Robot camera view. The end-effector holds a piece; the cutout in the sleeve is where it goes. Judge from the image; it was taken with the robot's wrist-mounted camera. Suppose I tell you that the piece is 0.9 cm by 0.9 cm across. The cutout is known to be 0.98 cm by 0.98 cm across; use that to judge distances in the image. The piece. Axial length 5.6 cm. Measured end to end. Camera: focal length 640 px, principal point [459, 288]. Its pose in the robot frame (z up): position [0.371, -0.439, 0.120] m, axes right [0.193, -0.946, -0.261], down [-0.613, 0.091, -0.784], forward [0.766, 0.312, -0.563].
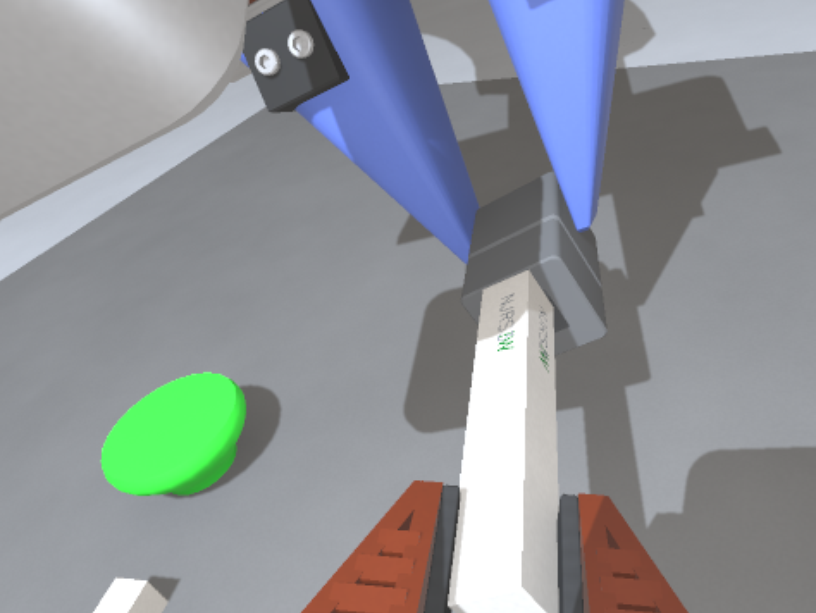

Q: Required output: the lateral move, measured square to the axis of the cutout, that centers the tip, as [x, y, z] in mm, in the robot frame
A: [0.0, -1.2, -7.6]

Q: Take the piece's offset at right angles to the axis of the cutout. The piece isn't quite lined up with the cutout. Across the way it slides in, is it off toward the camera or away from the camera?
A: toward

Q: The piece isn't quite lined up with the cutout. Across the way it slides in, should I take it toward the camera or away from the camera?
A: away

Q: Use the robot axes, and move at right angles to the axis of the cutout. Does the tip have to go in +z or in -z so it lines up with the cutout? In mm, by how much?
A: -z, 7.6 mm

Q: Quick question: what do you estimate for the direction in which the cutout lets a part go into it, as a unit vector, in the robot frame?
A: [1.00, 0.10, -0.02]

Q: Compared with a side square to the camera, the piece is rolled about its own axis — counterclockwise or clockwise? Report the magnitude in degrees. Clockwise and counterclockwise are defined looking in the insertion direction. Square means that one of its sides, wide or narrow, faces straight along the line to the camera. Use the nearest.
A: counterclockwise, 31°

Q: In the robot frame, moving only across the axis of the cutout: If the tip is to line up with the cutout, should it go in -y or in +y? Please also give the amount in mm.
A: -y, 1.2 mm

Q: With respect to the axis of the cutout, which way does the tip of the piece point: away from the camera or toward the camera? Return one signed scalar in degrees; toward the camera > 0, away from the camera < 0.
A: 0

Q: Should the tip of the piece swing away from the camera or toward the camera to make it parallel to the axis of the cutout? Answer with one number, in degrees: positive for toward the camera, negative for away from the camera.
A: 0

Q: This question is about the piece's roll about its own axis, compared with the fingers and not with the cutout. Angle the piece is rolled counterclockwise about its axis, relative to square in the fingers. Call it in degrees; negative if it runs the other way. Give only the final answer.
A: 31
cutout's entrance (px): [534, 318]
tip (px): [518, 297]
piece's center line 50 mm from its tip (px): [506, 567]
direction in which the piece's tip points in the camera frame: [0.10, -0.59, 0.80]
